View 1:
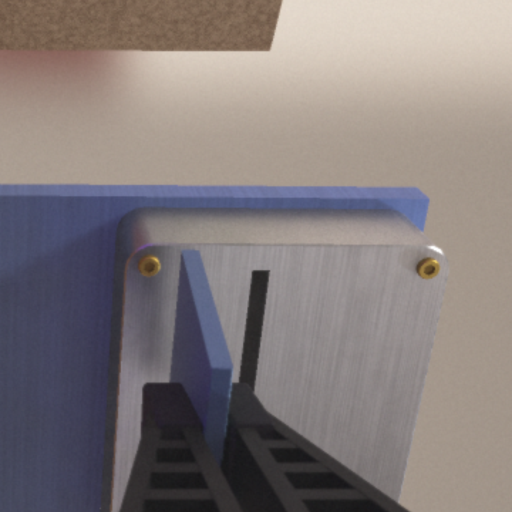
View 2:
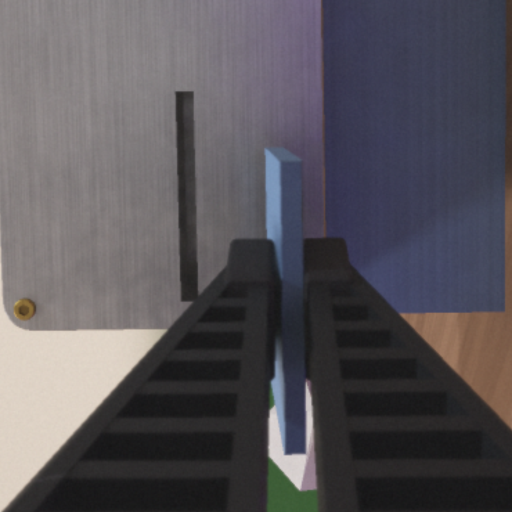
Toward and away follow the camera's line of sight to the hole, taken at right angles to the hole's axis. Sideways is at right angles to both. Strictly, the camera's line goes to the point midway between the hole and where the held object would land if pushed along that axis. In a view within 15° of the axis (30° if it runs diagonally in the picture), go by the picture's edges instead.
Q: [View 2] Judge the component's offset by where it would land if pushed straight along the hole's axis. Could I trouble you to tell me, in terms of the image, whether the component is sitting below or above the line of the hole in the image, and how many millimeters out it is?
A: Below, 11.8 mm
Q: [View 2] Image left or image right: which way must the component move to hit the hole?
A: Image left
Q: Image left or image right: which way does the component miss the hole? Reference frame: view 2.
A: Image right
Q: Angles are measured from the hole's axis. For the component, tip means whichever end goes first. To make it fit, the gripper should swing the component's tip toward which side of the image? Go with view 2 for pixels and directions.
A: Right
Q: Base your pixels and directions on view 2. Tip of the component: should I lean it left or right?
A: Right.
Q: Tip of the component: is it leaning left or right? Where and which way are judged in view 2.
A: Left.
